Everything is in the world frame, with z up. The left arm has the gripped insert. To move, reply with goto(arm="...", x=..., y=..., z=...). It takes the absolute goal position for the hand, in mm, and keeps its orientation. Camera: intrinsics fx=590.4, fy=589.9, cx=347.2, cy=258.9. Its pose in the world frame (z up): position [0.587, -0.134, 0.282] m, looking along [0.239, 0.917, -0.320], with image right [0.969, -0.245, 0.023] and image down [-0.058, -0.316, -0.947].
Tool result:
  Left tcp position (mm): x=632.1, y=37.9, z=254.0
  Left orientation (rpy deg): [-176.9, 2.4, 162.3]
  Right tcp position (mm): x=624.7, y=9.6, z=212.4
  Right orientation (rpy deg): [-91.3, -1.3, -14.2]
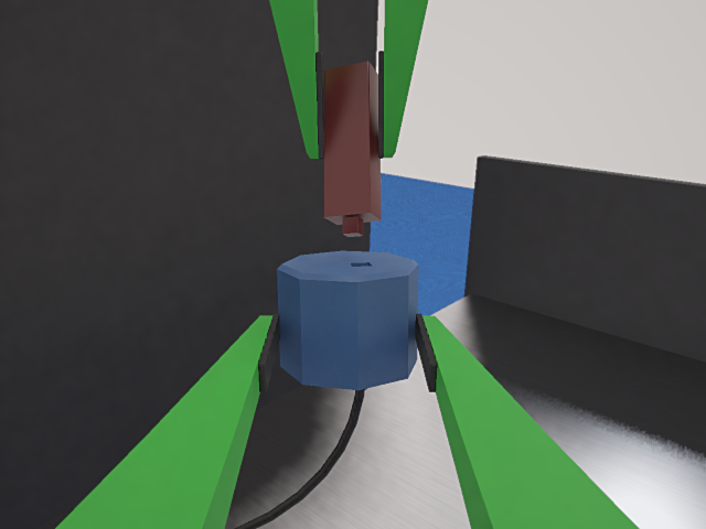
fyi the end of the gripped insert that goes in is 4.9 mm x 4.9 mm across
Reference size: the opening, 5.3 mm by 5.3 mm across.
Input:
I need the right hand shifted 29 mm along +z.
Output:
goto(arm="right", x=624.7, y=9.6, z=241.4)
